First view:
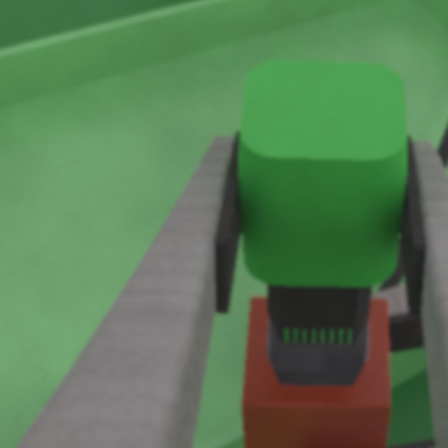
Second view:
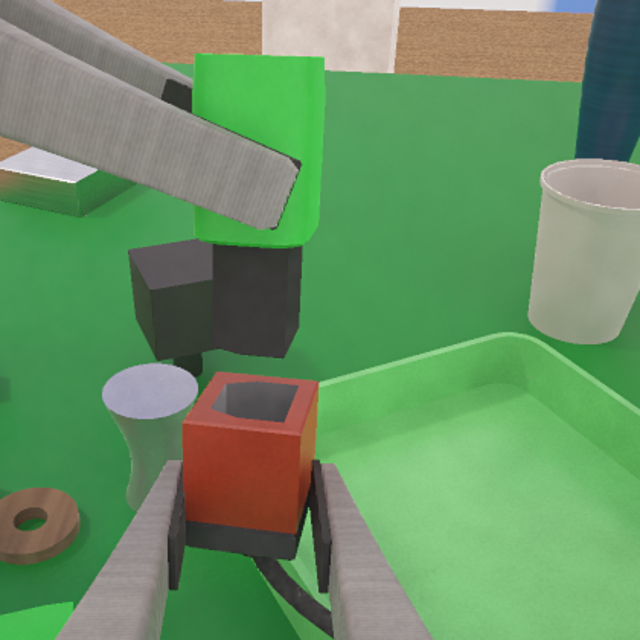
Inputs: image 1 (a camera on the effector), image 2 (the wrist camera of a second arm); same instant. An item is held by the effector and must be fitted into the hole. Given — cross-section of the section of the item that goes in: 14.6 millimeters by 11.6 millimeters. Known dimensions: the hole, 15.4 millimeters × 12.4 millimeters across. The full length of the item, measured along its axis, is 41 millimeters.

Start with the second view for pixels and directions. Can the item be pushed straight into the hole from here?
Yes. It's lined up and straight, so guide it straight in.
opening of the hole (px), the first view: x=317, y=348
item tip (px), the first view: x=318, y=309
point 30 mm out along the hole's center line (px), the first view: x=321, y=223
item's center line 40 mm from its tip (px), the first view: x=324, y=116
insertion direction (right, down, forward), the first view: [-0.05, 0.73, 0.68]
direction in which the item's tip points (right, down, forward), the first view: [-0.05, 0.73, 0.68]
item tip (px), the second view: x=256, y=340
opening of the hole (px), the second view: x=254, y=399
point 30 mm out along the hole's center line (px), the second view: x=258, y=215
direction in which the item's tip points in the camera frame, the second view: [-0.03, 0.91, 0.42]
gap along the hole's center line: 1.04 cm
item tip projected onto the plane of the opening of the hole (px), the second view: x=254, y=399
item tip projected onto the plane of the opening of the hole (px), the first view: x=317, y=348
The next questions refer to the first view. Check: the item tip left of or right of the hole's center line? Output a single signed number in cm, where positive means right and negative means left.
0.00
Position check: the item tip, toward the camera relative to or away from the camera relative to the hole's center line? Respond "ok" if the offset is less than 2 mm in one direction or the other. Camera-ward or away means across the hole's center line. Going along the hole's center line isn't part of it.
ok
